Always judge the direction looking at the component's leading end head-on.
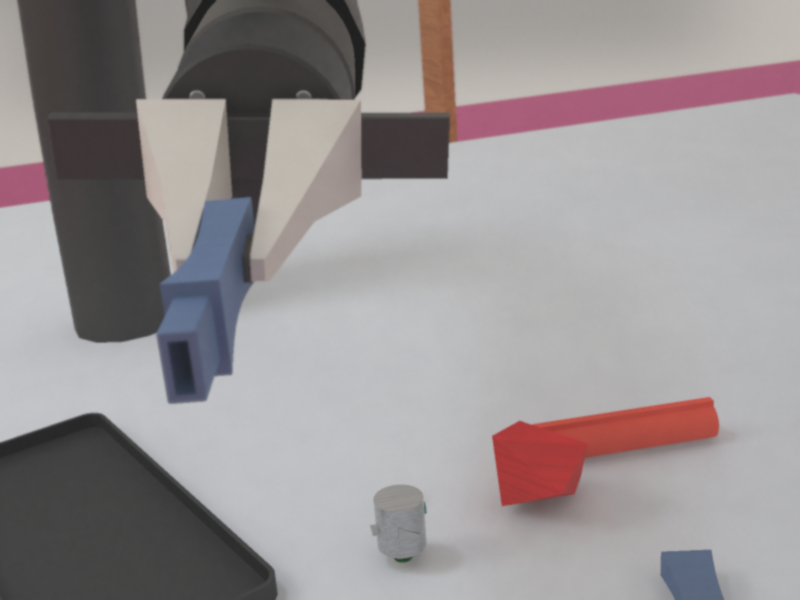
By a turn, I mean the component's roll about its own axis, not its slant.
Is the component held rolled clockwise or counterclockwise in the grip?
Counterclockwise
